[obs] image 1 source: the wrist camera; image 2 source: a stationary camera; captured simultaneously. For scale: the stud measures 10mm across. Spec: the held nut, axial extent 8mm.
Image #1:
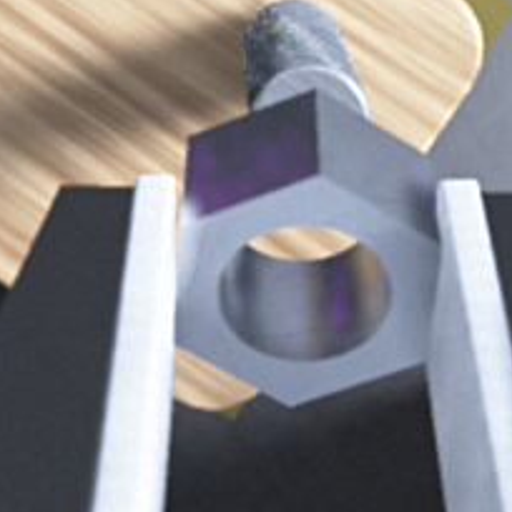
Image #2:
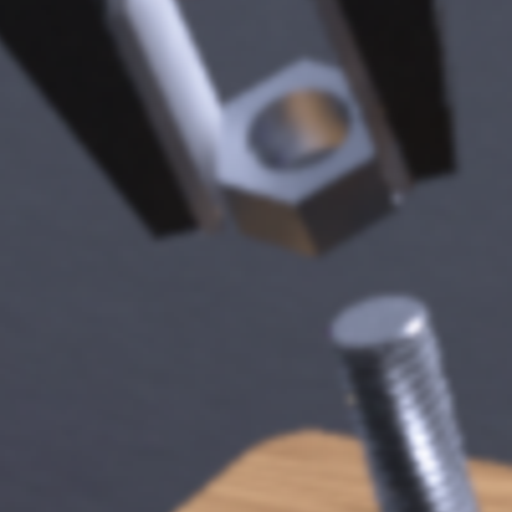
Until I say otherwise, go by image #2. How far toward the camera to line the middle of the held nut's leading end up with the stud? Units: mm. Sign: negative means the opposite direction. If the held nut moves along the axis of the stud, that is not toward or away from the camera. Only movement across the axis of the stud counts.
0.4
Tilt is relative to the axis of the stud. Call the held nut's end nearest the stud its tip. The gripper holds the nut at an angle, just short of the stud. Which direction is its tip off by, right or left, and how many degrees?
Right, 6 degrees
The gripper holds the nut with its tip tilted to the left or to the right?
The tip is tilted to the right.
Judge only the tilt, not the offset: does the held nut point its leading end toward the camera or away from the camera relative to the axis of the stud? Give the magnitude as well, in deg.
20° away
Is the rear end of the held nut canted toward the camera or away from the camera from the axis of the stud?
toward
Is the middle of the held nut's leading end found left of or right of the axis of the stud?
left
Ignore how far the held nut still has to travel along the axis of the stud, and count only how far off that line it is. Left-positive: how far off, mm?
1.7 mm
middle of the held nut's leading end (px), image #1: [301, 198]
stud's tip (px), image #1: [310, 126]
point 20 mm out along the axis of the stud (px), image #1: [333, 229]
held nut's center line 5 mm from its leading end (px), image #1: [303, 253]
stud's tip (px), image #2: [376, 320]
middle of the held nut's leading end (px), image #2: [323, 188]
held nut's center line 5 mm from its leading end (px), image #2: [308, 154]
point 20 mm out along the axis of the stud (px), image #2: [328, 141]
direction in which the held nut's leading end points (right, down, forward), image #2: [0.28, 0.73, 0.63]
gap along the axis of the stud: 15.1 mm
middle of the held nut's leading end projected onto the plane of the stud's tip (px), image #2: [359, 323]
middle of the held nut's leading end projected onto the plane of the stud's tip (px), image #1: [288, 125]
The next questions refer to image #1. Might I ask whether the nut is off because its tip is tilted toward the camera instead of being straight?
Yes
